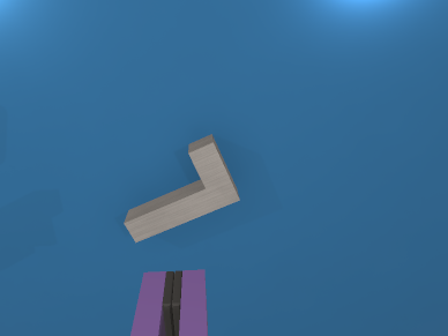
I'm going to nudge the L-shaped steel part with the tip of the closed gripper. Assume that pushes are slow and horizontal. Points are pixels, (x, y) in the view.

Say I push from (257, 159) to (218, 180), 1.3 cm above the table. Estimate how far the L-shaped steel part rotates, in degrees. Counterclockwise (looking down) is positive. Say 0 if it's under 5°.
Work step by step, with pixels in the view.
In the view, it goes mostly left.
The center of mass is at (188, 194).
The push's line passes through the center of mass.
Pushing left, through the center of mass, slides it with almost no turn.
Answer: 0
